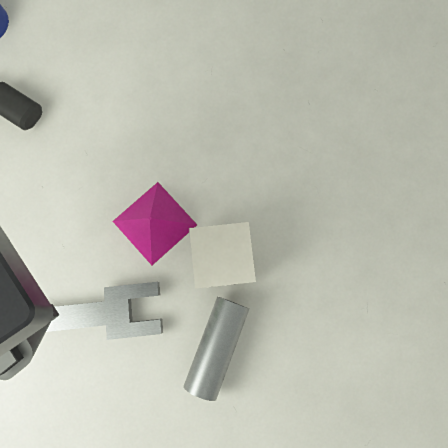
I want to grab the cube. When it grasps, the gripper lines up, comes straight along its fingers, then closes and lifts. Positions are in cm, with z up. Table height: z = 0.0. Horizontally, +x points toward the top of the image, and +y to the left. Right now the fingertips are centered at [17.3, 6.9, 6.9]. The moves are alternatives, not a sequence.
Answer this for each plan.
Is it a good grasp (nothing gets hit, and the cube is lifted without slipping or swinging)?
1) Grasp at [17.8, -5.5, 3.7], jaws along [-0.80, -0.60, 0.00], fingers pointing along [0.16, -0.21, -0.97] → No.
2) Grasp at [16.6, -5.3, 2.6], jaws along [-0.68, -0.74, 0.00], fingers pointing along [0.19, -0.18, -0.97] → No.
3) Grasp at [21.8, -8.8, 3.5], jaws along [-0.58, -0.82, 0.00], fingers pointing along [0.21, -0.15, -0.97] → No.
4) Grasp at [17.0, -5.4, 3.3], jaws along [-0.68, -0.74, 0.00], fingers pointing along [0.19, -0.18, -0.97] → No.
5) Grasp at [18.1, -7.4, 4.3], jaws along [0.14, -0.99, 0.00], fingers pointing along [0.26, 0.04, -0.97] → Yes.
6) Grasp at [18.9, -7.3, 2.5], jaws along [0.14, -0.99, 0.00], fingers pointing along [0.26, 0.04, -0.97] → Yes.
